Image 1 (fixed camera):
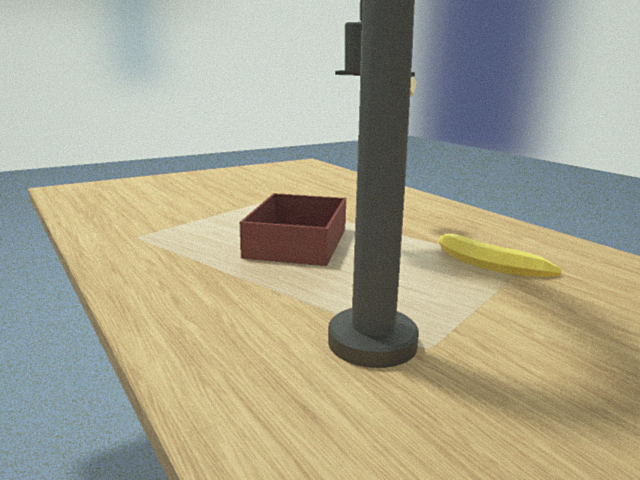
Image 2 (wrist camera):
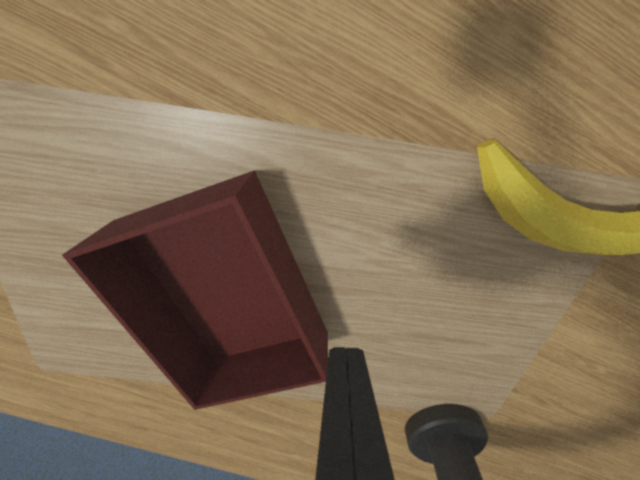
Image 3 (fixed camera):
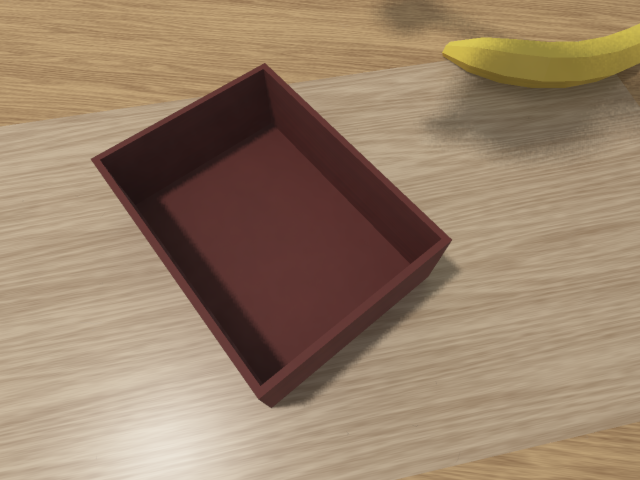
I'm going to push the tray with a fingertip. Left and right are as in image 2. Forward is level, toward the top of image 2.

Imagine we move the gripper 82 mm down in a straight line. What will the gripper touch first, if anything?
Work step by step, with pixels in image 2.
Path of the gripper's tip: [345, 351] to [338, 253]
Height above the table: 128 mm to 46 mm
Nothing is in the way.
Answer: Nothing
